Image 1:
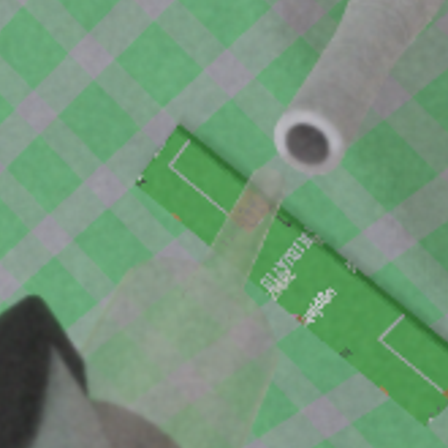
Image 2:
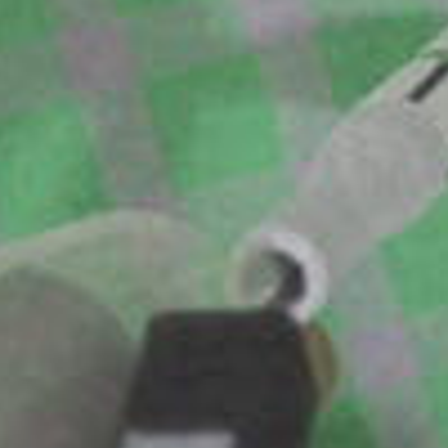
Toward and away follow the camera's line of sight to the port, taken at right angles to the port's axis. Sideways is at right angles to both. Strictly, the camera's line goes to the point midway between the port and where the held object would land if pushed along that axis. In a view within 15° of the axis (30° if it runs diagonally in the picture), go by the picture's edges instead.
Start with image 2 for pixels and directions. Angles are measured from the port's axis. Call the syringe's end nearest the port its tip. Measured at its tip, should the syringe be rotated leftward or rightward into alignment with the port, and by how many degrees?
Leftward, 6°

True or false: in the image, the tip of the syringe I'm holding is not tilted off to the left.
True

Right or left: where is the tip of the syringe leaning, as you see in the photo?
right

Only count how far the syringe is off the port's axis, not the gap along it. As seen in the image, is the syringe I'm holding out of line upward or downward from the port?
upward

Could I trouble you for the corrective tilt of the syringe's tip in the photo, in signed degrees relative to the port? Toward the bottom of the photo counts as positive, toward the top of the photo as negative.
-4°

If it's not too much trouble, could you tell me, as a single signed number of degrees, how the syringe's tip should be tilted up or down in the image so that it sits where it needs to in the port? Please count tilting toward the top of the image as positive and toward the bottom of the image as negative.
+4°
